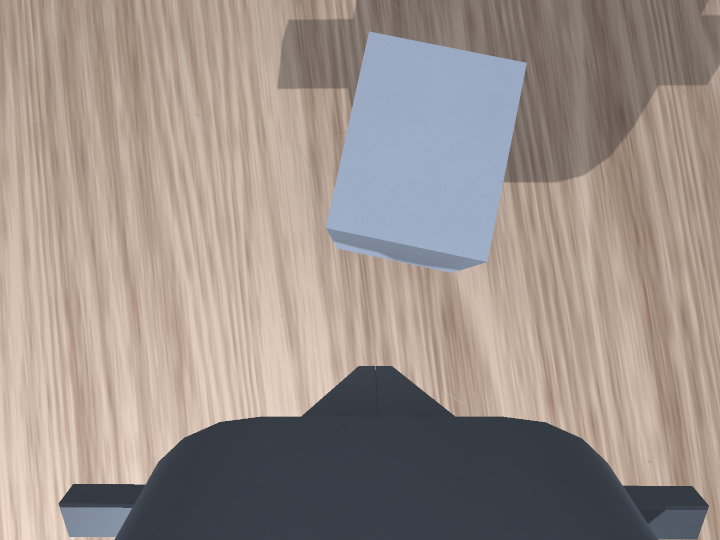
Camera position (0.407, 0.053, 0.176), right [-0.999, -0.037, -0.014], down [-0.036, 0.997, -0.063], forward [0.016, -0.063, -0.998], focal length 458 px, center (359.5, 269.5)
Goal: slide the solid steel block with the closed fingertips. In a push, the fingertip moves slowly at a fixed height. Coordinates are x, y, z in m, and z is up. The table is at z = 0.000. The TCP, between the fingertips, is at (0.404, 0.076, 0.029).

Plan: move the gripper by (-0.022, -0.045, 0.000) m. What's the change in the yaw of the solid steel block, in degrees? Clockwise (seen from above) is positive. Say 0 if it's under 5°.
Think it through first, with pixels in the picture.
The push goes from (375, 372) to (447, 233).
In the picture, it goes mostly up.
The center of mass is at (416, 170).
The push's line passes right of the center of mass.
Pushing up, right of the center of mass, turns it counterclockwise.
Answer: -14

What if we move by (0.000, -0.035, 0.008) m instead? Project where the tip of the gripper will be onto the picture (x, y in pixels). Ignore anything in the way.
(379, 260)

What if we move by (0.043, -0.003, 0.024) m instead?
(215, 369)
